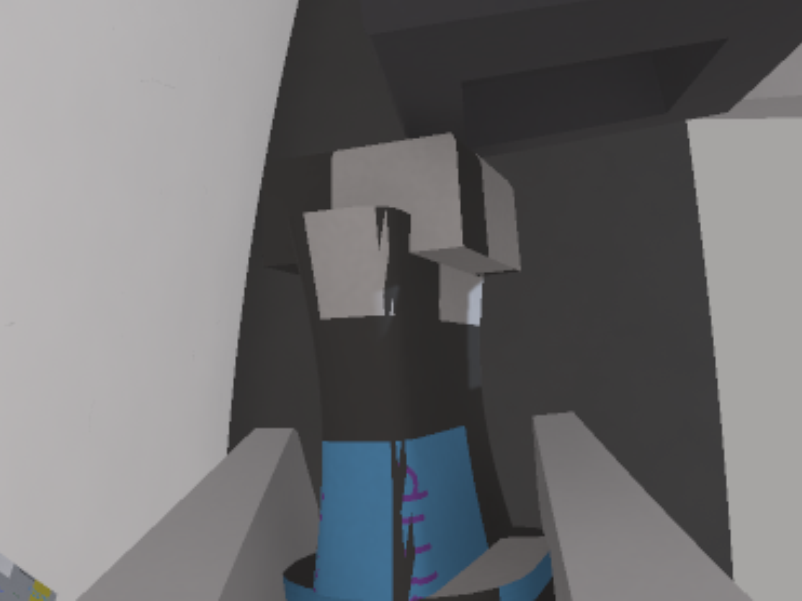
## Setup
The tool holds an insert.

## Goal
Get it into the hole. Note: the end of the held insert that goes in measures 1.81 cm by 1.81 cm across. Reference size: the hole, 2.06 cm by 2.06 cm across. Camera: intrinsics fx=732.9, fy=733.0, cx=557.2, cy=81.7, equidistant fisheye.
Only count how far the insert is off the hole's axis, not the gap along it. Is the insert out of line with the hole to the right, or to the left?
left
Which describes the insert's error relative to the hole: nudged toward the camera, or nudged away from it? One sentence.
It's nudged away from the camera.
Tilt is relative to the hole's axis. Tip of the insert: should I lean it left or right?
Left.
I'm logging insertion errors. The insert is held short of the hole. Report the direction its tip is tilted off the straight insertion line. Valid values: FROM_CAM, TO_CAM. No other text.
FROM_CAM
